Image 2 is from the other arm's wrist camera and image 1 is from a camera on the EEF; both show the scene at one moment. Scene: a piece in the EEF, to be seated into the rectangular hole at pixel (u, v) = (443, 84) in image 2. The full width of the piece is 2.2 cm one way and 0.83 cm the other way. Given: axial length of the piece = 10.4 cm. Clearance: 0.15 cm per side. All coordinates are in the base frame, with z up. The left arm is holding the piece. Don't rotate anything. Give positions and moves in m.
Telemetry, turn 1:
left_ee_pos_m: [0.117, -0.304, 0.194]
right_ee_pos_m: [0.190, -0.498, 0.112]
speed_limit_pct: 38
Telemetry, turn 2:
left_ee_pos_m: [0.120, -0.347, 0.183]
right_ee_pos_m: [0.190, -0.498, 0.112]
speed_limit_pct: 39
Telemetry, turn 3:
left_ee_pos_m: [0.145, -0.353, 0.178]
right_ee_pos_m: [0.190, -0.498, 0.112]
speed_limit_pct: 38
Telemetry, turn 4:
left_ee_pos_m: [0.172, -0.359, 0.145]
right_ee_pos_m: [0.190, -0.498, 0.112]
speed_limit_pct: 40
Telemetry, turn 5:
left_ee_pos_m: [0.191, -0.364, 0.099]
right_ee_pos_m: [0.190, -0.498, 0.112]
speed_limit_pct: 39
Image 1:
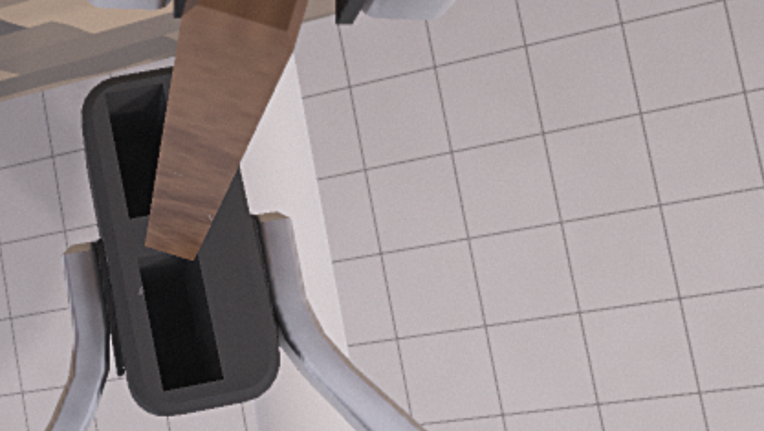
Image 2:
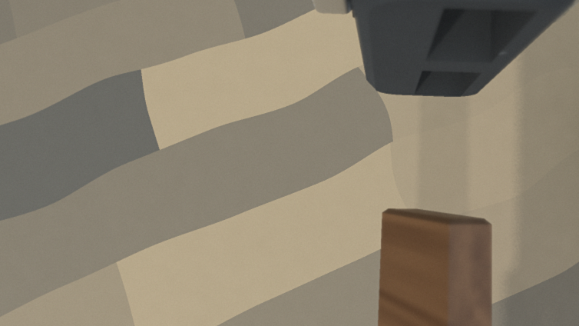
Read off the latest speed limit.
39%
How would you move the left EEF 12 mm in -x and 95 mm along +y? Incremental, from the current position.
[-0.012, 0.095, 0.000]
